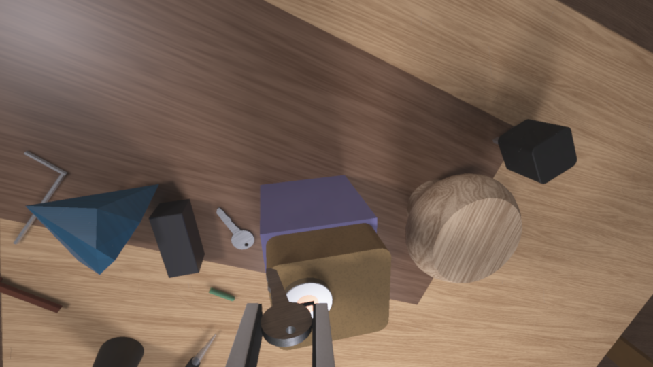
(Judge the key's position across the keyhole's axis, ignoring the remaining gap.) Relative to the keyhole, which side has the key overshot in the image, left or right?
Left
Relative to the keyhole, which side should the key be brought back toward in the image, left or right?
Right
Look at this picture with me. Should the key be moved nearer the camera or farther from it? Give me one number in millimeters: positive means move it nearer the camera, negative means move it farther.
-32 mm
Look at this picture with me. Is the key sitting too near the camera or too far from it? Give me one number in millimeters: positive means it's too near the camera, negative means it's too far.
+32 mm
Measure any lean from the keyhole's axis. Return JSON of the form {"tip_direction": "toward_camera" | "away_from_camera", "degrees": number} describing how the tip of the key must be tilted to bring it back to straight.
{"tip_direction": "toward_camera", "degrees": 3}
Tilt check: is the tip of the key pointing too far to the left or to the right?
left
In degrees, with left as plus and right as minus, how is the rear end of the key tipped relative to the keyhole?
-10°
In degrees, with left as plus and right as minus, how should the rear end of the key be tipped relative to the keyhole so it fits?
+10°
